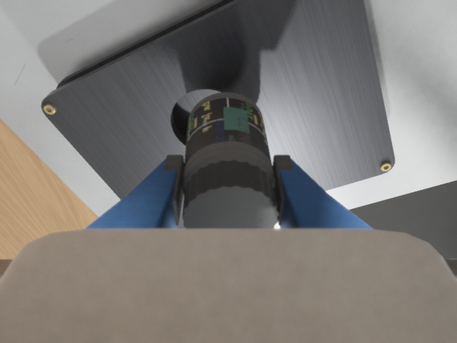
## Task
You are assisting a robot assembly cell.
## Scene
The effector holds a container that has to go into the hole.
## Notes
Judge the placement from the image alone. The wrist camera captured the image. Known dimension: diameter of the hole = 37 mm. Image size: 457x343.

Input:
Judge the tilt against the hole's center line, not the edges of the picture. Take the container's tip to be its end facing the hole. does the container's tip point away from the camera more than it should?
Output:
no

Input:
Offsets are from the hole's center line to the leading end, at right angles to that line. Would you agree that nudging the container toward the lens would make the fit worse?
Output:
Yes

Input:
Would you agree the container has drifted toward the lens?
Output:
Yes

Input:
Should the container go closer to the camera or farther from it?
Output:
Farther

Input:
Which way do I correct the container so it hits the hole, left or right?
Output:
left

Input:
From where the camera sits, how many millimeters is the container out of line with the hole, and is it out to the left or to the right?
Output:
9 mm, to the right

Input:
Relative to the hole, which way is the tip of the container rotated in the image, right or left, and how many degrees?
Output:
Left, 4.5 degrees

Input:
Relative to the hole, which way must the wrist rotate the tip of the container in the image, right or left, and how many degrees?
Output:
Right, 4.5 degrees
